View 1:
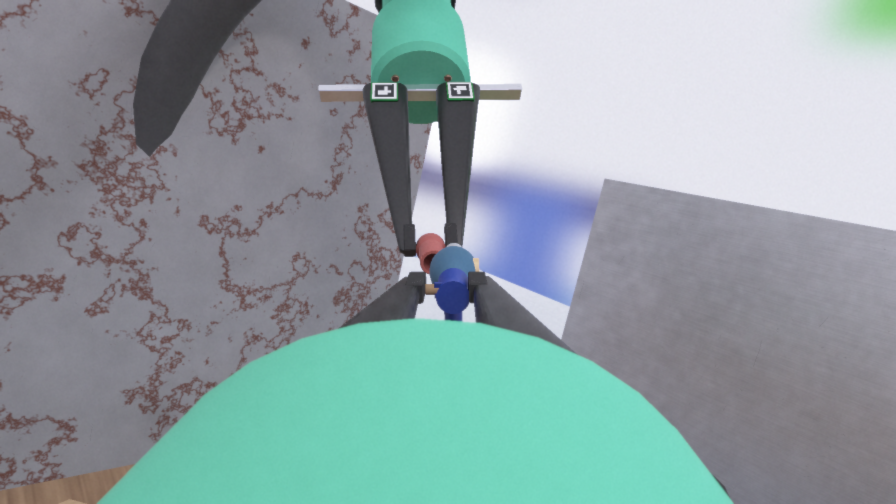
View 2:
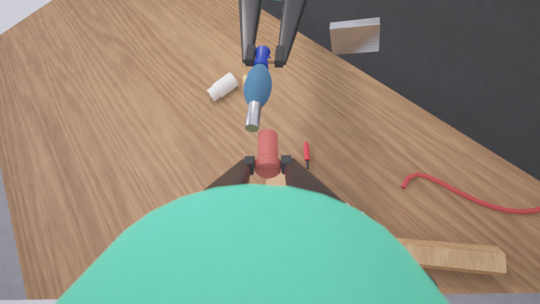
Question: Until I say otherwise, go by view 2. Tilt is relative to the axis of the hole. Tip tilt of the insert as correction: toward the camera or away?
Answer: As correction, the tip should be tilted 5° toward the camera.

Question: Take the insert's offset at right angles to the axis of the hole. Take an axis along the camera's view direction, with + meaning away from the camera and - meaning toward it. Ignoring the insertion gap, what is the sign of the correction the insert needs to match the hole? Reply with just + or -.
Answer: +

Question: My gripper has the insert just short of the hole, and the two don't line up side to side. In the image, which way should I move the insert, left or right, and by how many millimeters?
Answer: Right, 10.3 mm

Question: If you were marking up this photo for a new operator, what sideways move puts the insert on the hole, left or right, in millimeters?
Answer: Right, 10.3 mm

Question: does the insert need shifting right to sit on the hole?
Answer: yes

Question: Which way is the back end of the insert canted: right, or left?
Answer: It's canted right.

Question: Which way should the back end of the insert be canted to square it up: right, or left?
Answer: It should be canted left.

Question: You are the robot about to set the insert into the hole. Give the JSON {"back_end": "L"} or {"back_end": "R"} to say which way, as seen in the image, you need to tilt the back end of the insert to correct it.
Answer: {"back_end": "L"}
